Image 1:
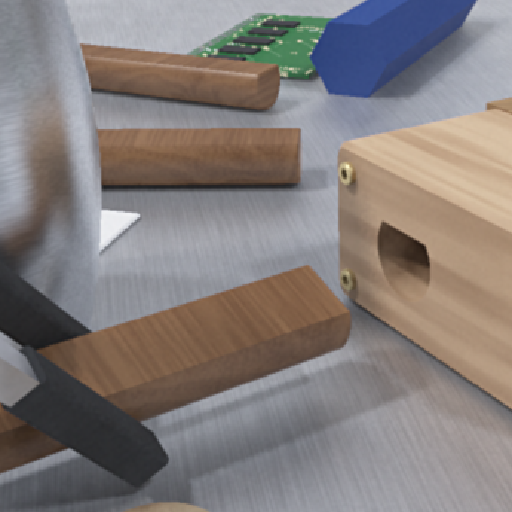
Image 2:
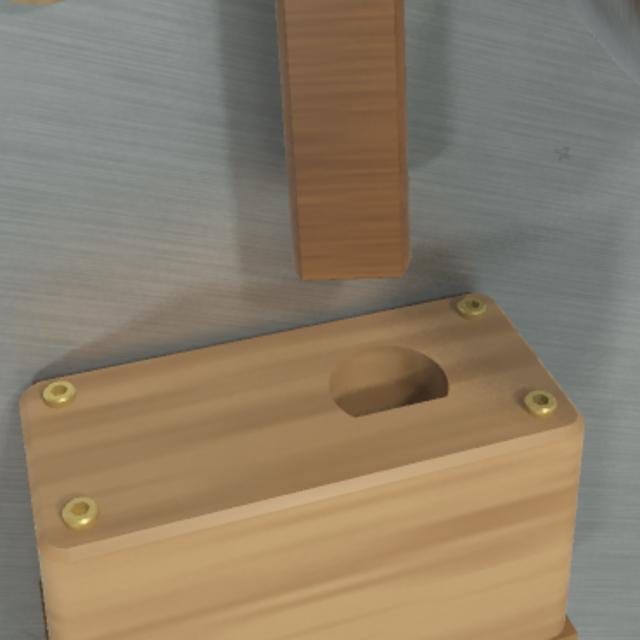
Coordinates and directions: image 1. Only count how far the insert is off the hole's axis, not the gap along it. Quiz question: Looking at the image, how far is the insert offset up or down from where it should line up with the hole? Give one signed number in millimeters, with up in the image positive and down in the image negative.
-4.4 mm

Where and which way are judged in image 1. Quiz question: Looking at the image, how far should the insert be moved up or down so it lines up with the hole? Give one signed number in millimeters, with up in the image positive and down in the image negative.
+4.4 mm

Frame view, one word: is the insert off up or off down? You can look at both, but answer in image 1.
down

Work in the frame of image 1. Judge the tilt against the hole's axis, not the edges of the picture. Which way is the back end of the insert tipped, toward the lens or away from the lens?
Toward the lens

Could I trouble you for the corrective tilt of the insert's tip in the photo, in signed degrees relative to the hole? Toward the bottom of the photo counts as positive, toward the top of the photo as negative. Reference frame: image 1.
+2°

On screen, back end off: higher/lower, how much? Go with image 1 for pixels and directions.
Lower, 2°

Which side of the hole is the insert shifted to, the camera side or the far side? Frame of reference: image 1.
The camera side, 2.9 mm.

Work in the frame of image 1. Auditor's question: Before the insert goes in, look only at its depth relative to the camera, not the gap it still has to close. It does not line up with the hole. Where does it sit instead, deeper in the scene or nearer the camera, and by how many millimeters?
Nearer the camera, 2.9 mm

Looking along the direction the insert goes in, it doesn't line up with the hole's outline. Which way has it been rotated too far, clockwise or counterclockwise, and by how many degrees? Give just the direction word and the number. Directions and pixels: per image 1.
clockwise 18

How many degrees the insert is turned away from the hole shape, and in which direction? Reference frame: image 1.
18° clockwise
